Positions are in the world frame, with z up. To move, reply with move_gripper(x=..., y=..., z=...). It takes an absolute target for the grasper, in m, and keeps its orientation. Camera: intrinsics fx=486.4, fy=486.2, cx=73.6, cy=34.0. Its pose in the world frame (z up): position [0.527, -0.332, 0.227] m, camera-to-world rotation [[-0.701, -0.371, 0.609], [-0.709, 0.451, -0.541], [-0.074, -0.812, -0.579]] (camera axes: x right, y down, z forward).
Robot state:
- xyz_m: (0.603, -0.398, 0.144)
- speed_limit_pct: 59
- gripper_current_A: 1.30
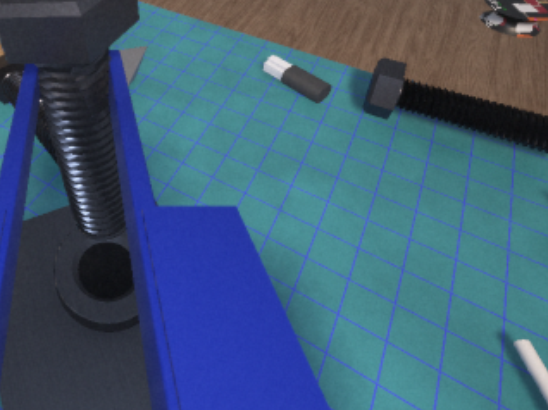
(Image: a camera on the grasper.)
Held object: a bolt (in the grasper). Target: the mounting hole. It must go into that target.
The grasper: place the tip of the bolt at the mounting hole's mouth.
move_gripper(x=0.599, y=-0.395, z=0.122)

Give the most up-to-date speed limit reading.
59%

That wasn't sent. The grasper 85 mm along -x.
move_gripper(x=0.518, y=-0.398, z=0.144)
